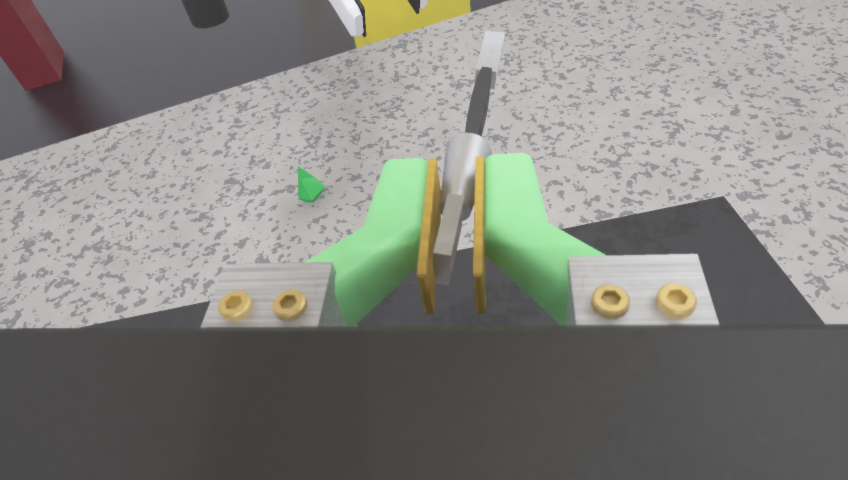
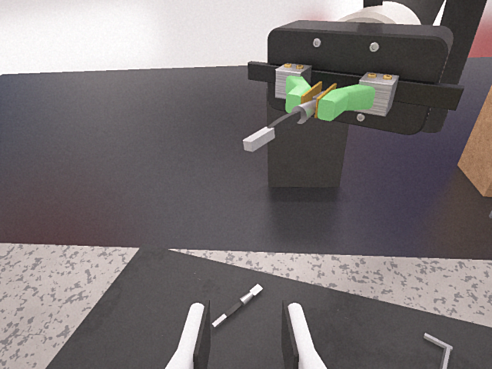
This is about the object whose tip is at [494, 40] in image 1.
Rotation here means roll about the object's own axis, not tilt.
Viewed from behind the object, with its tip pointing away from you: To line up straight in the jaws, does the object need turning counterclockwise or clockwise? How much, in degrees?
Counterclockwise, 8°
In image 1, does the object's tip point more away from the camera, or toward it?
Away
